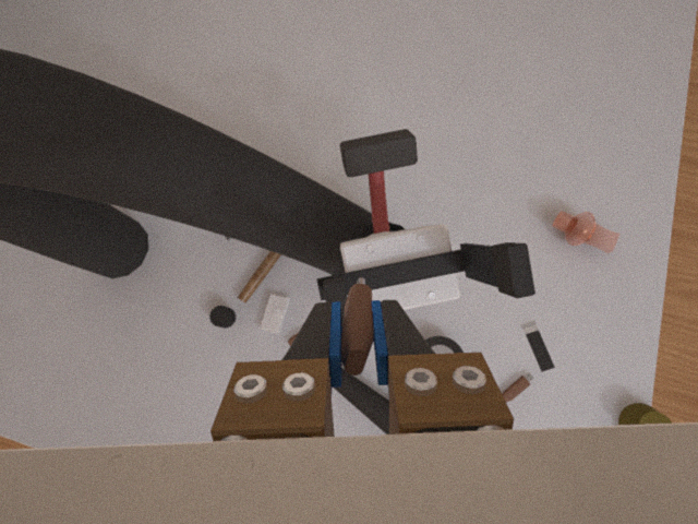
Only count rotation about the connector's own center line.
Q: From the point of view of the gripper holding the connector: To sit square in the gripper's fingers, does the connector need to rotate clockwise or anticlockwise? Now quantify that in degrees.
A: Anticlockwise, 18°
